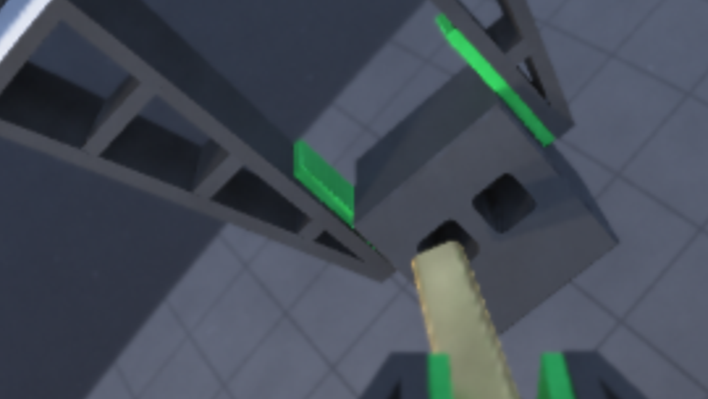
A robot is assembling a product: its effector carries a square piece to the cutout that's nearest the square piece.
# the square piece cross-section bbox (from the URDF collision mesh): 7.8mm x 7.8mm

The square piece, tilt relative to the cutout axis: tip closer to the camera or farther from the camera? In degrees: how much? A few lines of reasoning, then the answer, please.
If it were straight, the square piece would be seen about 26° from end-on
It's seen about 24° from end-on
Its back end leans 26 - 24 = 2° closer to the camera, so its tip points farther from the camera
Answer: Farther, 2°

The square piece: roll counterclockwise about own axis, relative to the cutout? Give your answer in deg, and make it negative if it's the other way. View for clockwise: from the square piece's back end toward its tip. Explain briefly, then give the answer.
Across its tip, its midline runs from (419, 281) to (468, 260)
Matched to the cutout, that would run from (423, 287) to (463, 253)
So it's rolled about 20° clockwise
Answer: -20

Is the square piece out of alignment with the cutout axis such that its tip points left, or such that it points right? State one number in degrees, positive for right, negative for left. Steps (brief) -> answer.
Tip at (443, 270)
30 mm back along its center line: (474, 371)
If it were straight, that would be at (461, 381)
The difference has a component of 14.1 px right
At about 8.47 px/mm, that's 14.1 / 8.47 = 1.7 mm
Its back end leans asin(1.7 / 30) = 3° that way, so its tip points left
Answer: -3

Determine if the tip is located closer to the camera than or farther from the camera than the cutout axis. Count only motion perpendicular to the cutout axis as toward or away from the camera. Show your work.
Tip at (443, 270), cutout at (448, 248)
Gap along the axis ≈ 13.4 mm
Pushed straight in, it lands at (437, 234)
Its miss has a component of 16.1 px closer to the camera
Scale that way ≈ 5.64 px/mm
Offset = 16.1 / 5.64 = 2.9 mm
Answer: Closer
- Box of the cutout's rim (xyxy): [412, 215, 484, 281]
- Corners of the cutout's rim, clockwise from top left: (412, 247), (451, 215), (484, 250), (446, 281)
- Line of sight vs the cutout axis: 25°
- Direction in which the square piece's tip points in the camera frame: [-0.09, -0.49, 0.87]
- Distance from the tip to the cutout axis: 3.2 mm
